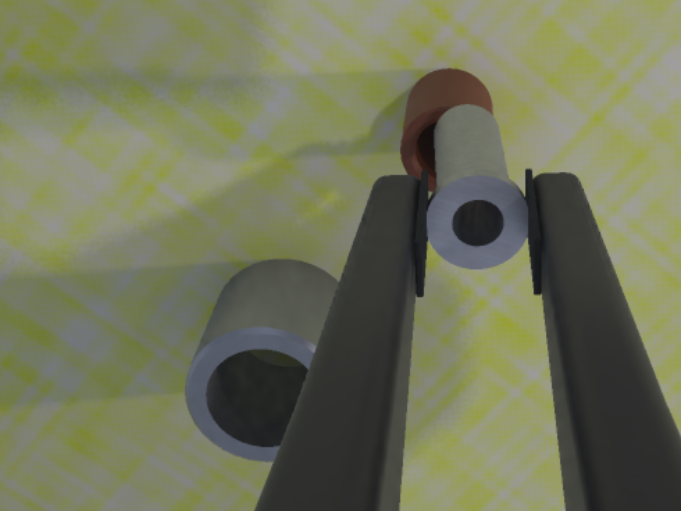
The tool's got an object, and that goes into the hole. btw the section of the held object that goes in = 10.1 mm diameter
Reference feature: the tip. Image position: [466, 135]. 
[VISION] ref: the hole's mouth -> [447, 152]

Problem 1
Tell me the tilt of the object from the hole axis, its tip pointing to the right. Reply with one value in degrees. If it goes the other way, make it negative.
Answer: -3
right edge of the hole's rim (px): [480, 153]

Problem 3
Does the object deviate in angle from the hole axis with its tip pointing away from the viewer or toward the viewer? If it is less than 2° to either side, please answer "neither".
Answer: neither

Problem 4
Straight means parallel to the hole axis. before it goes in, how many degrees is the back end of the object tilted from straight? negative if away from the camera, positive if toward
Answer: -2°
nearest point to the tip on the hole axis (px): [447, 163]

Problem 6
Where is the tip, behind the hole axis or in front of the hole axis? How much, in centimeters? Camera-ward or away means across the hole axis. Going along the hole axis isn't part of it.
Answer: 0.47 cm in front
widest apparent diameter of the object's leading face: 66 px
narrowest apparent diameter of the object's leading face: 61 px
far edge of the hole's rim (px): [447, 182]
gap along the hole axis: 0.47 cm
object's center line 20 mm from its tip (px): [473, 189]
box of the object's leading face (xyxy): [434, 104, 499, 165]
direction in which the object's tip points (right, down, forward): [-0.06, -0.42, 0.91]
